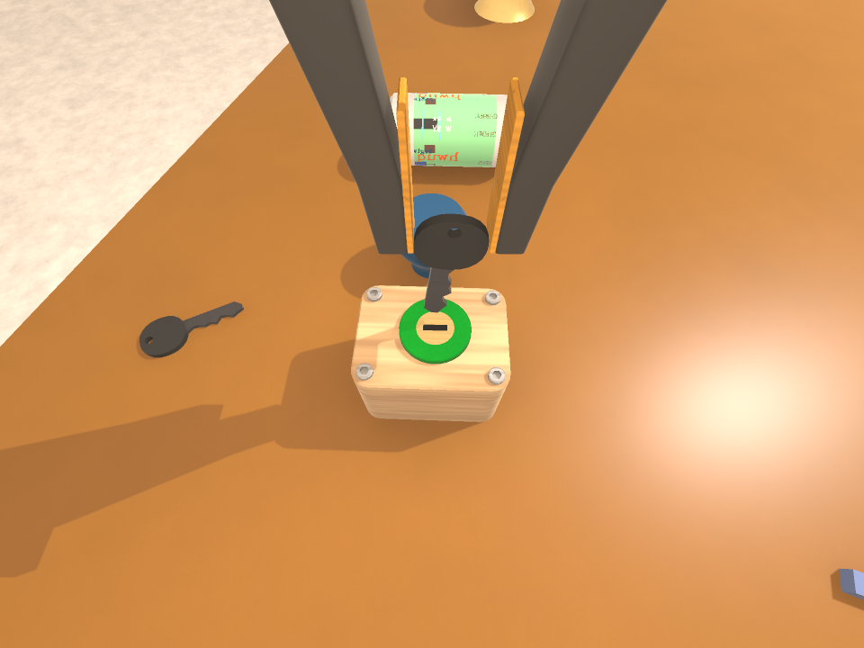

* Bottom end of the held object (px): (434, 310)
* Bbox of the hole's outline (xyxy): [422, 324, 447, 331]
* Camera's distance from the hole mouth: 15.2 cm
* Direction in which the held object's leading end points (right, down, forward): [-0.11, 0.46, 0.88]
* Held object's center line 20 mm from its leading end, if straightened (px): (435, 279)
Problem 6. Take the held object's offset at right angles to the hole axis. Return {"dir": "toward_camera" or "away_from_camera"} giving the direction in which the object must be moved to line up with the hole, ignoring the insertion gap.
{"dir": "toward_camera"}
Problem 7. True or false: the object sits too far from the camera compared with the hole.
True
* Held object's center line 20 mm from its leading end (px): (441, 280)
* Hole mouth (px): (435, 327)
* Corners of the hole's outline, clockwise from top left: (423, 324), (447, 325), (447, 331), (422, 330)
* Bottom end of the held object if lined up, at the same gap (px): (435, 320)
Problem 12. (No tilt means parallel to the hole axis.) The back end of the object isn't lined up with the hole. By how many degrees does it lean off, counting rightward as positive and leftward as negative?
+6.5°
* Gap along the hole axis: 0.6 cm
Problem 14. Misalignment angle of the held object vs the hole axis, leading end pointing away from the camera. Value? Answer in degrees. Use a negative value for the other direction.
1.7
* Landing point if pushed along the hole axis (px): (434, 317)
